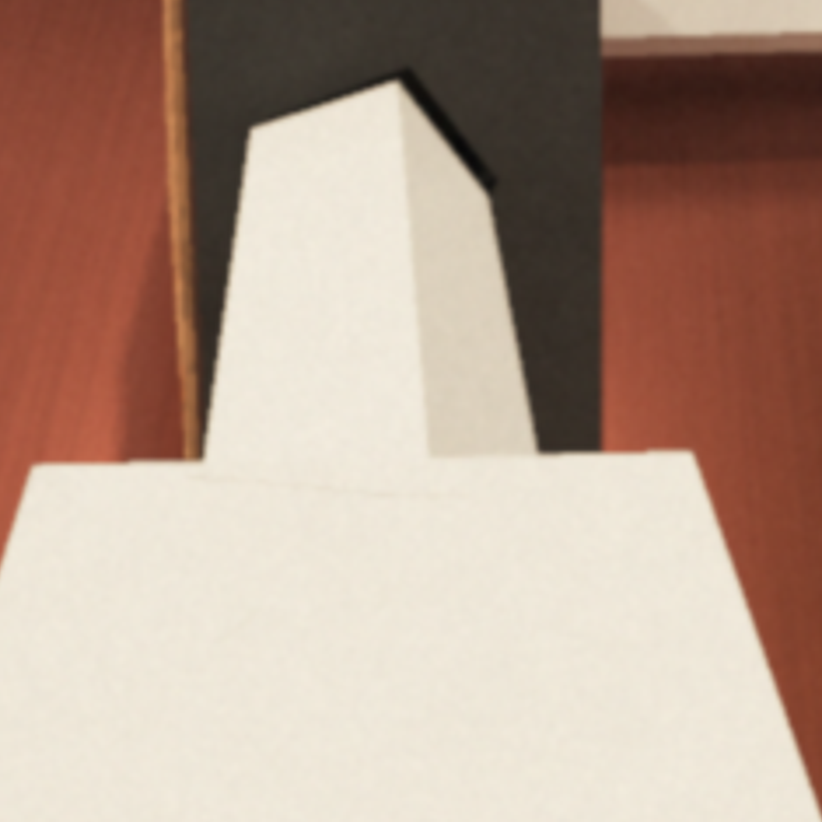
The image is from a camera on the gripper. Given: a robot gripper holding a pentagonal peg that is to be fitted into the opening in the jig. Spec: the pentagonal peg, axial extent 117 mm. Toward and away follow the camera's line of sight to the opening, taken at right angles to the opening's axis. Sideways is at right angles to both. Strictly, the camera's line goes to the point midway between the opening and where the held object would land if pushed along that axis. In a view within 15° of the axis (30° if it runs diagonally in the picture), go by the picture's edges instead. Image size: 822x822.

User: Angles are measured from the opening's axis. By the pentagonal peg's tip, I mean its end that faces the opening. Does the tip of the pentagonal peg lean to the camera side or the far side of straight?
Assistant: It leans to the camera side, by 3°.
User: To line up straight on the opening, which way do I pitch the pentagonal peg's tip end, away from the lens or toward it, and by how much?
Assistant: Away from the lens, 3°
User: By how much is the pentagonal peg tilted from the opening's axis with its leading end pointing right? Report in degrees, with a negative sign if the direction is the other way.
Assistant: 9
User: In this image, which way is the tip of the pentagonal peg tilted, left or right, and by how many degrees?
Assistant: Right, 9 degrees
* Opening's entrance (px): [372, 188]
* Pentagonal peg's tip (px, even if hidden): [358, 194]
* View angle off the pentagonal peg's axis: 21 deg
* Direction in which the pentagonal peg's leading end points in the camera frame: [-0.02, -0.28, 0.96]
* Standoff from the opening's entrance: 2.0 mm
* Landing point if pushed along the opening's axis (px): [355, 189]
